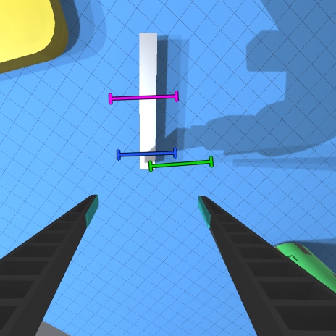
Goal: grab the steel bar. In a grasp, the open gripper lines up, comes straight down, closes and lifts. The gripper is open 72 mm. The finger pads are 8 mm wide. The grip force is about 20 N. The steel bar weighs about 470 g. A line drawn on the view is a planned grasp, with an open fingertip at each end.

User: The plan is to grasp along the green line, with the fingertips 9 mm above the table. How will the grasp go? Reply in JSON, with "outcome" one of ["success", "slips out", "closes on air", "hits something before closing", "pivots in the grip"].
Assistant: {"outcome": "hits something before closing"}
